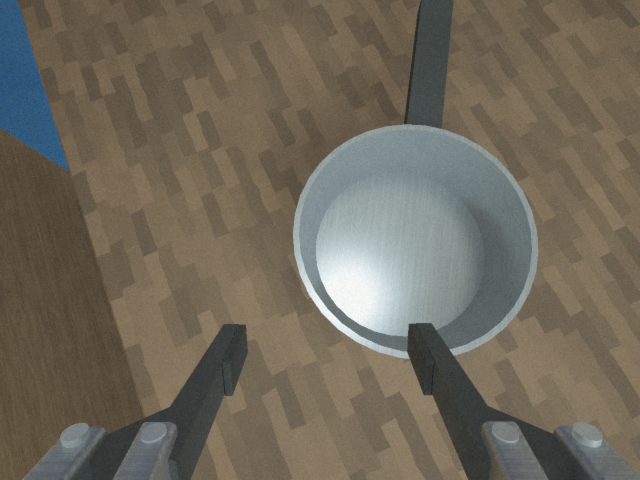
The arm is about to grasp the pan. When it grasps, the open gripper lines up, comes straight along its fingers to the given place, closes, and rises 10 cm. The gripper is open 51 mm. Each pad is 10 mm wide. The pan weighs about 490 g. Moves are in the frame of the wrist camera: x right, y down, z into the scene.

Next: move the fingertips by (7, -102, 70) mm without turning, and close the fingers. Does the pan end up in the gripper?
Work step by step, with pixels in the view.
Open fingertips: (288, 103) and (388, 101)
Their height above the table: 89 mm
Way in: clear.
Between the pads: nothing. They close 78 mm to the side of it.
Answer: No.

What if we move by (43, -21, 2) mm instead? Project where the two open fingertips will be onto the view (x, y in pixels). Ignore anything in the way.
(381, 271) and (539, 270)

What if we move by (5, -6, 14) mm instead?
(268, 311) and (412, 310)
